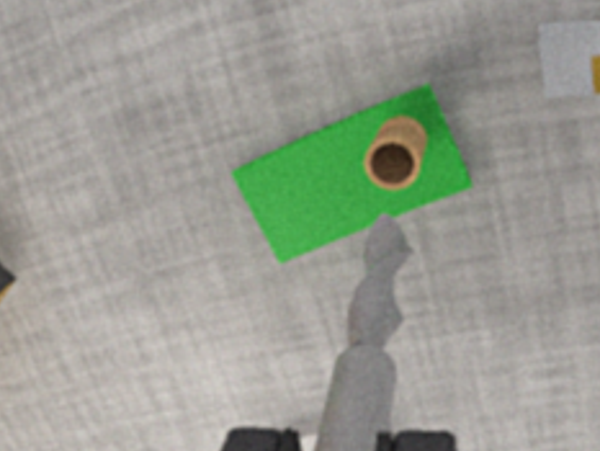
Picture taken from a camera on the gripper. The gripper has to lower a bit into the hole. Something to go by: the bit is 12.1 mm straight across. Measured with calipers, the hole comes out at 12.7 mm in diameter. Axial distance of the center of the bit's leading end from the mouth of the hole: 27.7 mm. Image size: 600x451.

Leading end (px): [392, 233]
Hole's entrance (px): [392, 163]
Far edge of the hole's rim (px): [385, 183]
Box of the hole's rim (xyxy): [369, 142, 414, 184]
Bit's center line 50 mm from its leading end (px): [370, 342]
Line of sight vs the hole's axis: 16°
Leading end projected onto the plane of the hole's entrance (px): [402, 201]
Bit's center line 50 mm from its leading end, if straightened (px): [367, 319]
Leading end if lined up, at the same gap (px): [381, 191]

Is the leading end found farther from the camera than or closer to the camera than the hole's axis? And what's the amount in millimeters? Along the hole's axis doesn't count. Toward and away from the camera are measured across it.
Farther, 9.8 mm

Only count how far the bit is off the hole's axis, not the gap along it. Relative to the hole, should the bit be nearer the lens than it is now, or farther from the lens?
Nearer

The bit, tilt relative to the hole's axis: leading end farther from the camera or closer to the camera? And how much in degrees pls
Closer, 6°

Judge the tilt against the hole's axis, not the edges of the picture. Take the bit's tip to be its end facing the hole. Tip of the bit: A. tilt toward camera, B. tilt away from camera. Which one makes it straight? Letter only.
B
